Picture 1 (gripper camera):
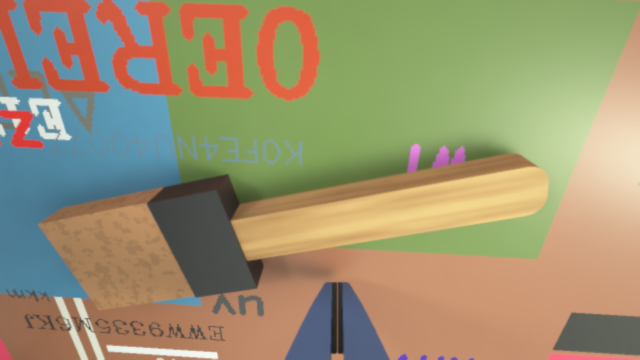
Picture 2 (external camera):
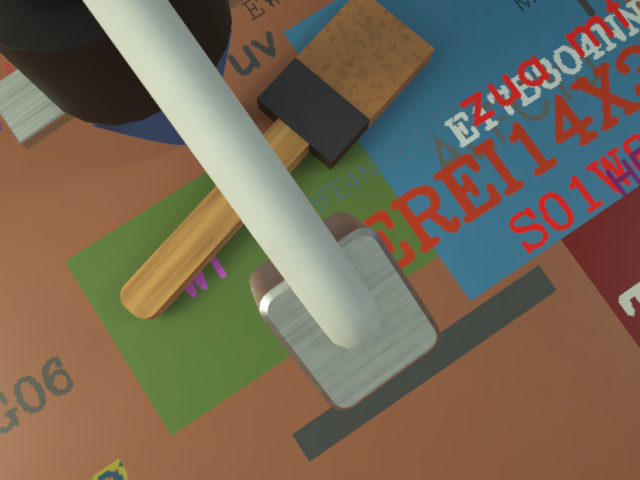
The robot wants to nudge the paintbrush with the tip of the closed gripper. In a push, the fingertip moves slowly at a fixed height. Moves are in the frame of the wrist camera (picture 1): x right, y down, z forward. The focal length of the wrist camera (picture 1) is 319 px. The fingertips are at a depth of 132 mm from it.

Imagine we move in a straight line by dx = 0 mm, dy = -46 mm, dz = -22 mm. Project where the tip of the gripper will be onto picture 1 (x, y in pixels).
[341, 173]

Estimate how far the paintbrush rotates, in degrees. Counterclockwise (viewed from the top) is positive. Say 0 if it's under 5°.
19
